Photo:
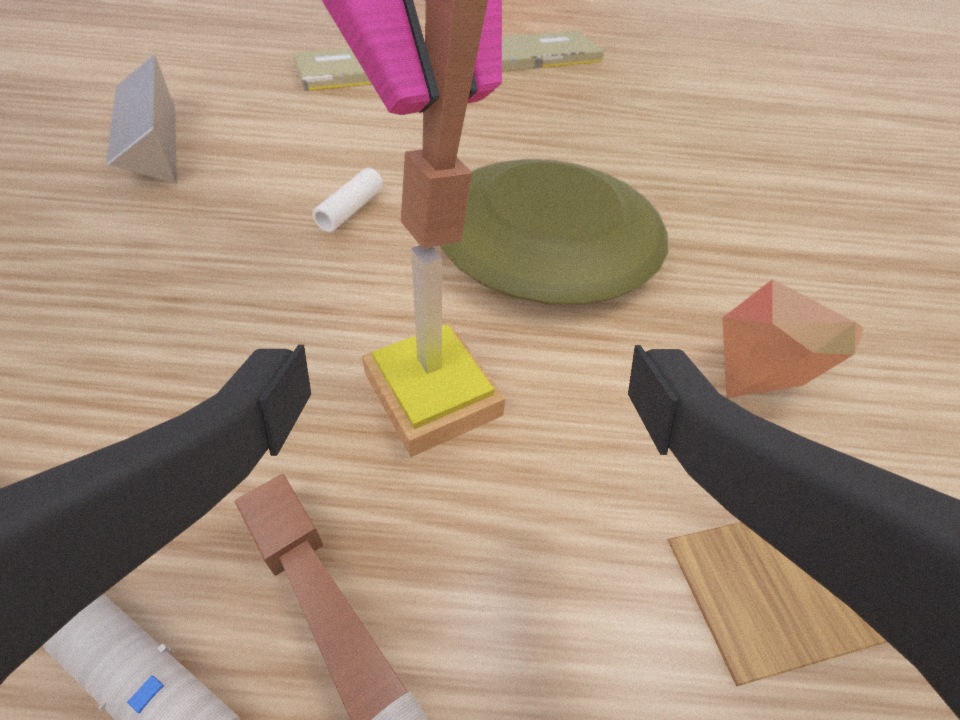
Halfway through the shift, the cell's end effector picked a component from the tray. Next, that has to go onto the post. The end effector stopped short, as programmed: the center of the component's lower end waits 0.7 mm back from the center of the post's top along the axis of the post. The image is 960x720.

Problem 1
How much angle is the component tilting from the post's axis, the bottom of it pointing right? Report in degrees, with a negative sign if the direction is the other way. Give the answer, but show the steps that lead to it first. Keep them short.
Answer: Bottom at (430, 231)
30 mm back along its center line: (445, 99)
If it were straight, that would be at (428, 101)
The difference has a component of 17.2 px right
At about 5.2 px/mm, that's 17.2 / 5.2 = 3.3 mm
Its tail end leans asin(3.3 / 30) = 6° that way, so its bottom points left
=> -6
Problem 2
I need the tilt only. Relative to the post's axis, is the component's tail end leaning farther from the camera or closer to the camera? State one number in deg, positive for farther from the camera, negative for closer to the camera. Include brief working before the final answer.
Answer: If it were straight, the component would be seen about 54° from end-on
It's seen about 57° from end-on
Its tail end leans 57 - 54 = 3° farther from the camera, so its bottom points closer to the camera
=> 3
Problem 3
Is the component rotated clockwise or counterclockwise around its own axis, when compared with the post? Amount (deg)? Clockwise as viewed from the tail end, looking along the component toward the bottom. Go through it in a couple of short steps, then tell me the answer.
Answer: Across its bottom, its midline runs from (410, 235) to (450, 227)
Matched to the post, that would run from (410, 235) to (450, 228)
So it's rolled about 1° counterclockwise
=> counterclockwise, 1°
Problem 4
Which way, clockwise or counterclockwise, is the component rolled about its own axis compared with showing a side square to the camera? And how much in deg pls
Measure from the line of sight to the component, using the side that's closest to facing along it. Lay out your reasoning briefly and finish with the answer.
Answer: Across its bottom, its midline runs from (410, 235) to (450, 227)
Square to the camera, that would run from (408, 228) to (452, 234)
So it's rolled about 31° counterclockwise
=> counterclockwise, 31°
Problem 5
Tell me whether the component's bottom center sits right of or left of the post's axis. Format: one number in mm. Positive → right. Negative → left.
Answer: 1.1
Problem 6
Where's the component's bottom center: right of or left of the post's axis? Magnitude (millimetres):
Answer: right, 1.1 mm
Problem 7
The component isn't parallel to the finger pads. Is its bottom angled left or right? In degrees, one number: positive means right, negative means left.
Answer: -5
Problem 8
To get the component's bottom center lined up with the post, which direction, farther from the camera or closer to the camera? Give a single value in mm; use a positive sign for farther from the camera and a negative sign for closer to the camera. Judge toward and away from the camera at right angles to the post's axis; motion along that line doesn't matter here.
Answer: -7.0
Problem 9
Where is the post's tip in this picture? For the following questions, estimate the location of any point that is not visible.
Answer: (426, 253)
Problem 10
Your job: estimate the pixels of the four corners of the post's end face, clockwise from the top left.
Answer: (410, 247), (429, 242), (442, 258), (423, 264)
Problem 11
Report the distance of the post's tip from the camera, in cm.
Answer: 12.4 cm
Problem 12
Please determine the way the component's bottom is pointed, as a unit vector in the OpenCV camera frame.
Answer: [-0.16, 0.69, 0.71]
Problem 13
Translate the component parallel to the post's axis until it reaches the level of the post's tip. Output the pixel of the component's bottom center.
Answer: (430, 234)
